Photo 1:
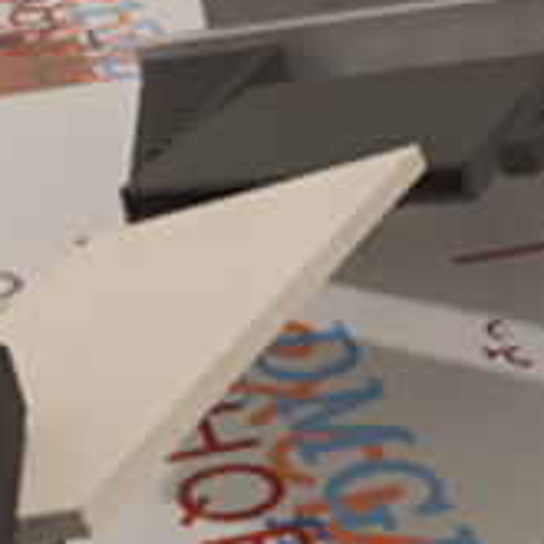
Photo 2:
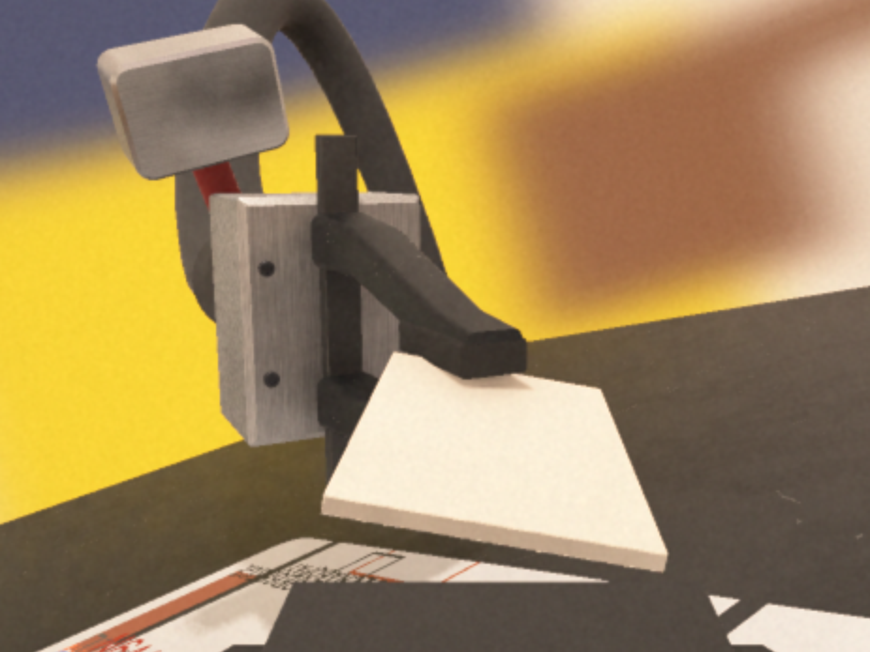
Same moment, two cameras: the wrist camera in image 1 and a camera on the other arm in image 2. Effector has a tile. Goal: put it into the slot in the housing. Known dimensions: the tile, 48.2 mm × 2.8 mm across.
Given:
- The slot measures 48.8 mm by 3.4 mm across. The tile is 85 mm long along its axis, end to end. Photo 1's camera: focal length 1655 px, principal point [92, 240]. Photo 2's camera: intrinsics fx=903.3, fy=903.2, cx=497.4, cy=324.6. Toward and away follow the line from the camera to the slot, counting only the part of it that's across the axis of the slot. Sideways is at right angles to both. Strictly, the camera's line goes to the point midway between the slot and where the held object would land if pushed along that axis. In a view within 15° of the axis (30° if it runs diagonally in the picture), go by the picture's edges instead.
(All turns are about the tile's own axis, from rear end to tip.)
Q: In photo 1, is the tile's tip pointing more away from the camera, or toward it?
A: Away

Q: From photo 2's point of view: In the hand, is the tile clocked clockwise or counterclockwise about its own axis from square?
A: Clockwise

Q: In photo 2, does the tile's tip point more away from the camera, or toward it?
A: Toward
